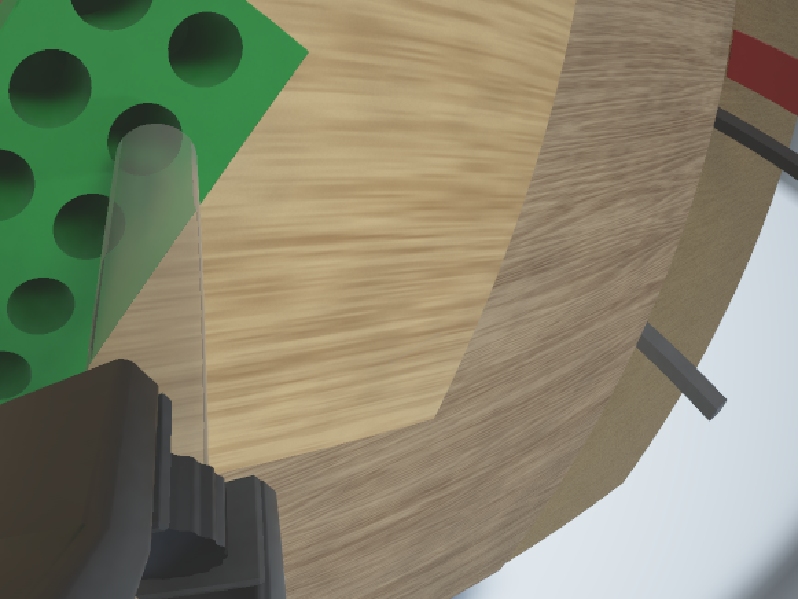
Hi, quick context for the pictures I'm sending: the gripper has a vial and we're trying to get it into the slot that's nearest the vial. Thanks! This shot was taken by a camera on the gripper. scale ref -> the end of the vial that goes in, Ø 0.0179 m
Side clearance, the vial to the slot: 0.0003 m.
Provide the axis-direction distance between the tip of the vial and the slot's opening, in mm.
10.1
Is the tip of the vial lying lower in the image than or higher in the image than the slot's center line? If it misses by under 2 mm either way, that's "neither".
neither
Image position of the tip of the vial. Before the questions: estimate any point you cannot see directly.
(156, 156)
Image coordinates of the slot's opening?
(145, 140)
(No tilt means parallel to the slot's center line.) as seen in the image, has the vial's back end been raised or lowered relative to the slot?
it's been lowered.
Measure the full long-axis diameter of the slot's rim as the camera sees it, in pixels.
77
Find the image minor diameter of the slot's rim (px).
70
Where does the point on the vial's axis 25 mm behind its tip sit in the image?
(153, 226)
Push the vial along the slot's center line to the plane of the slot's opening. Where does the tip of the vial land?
(144, 142)
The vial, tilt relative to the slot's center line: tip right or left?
Right
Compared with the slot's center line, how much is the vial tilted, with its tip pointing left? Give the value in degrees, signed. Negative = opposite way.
-17
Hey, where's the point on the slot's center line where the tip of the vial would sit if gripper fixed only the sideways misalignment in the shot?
(157, 153)
